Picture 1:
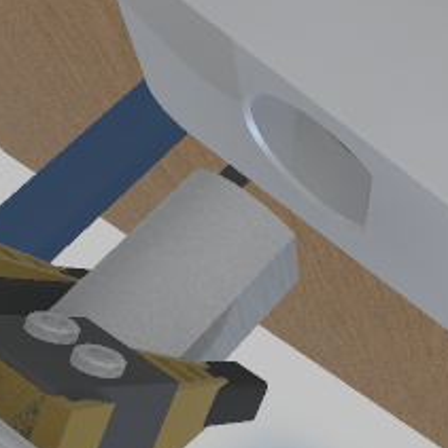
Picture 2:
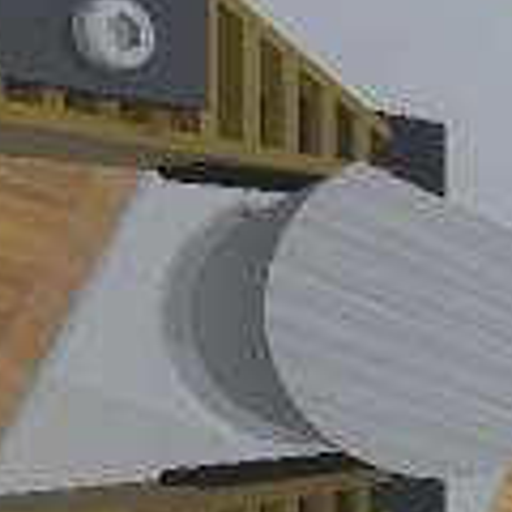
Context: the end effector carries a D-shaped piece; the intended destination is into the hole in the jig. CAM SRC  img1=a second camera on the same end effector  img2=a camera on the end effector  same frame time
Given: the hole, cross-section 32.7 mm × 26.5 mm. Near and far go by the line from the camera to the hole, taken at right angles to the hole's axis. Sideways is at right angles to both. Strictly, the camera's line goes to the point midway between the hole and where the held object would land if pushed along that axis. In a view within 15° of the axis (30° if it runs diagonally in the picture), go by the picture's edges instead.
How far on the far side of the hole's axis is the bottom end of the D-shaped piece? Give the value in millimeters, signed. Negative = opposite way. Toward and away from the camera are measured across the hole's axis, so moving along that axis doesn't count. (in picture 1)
-0.8

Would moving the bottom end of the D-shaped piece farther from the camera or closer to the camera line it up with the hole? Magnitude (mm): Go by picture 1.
0.8 mm farther

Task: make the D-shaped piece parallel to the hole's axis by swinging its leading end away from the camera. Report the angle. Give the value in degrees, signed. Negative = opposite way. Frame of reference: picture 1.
0

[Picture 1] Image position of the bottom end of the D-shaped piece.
(260,230)

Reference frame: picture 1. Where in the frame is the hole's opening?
(319,170)

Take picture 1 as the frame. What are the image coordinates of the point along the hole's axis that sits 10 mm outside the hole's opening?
(283,207)

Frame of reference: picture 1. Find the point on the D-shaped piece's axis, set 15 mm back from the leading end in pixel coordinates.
(200,292)

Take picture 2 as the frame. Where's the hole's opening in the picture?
(312,319)

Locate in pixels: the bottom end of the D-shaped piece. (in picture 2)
(329,314)

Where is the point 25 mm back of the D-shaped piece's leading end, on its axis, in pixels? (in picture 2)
(372,313)

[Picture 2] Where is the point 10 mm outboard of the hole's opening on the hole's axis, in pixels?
(326,318)

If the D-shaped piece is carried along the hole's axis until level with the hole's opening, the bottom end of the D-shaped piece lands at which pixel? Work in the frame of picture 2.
(306,315)

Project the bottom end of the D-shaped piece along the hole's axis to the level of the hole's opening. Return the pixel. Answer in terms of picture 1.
(319,168)
